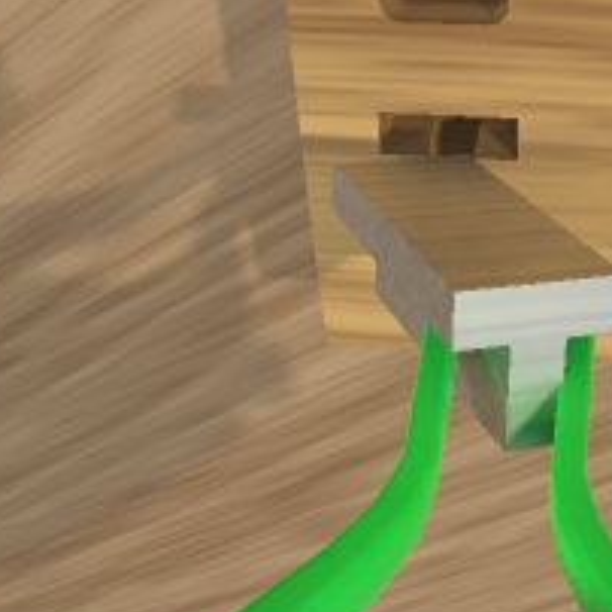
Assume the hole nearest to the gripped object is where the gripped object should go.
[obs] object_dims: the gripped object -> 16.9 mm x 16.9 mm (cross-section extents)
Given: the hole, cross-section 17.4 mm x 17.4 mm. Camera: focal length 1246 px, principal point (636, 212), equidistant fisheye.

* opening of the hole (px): (449, 174)
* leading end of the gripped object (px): (398, 226)
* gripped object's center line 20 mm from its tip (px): (457, 286)
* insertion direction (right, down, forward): [0.02, -0.58, 0.81]
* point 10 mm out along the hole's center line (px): (438, 221)
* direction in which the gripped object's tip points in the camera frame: [-0.47, -0.31, 0.82]
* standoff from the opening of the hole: 10.0 mm
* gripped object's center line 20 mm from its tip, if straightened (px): (368, 336)
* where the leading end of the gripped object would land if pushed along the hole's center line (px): (412, 179)
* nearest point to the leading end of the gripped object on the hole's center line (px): (438, 221)

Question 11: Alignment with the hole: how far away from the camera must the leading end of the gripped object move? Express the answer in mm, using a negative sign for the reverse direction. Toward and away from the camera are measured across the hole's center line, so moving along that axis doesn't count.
-2.2

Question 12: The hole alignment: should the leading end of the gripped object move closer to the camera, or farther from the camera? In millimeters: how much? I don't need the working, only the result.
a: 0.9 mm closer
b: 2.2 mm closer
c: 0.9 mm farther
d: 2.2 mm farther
b

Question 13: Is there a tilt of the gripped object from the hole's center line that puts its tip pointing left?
yes

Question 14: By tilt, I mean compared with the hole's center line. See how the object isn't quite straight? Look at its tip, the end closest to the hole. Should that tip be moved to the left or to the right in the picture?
Right

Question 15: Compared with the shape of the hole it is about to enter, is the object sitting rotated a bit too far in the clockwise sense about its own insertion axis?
Yes

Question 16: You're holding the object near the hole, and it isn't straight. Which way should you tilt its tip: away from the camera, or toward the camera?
toward

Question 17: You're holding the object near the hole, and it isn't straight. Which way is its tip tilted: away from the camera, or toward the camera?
away
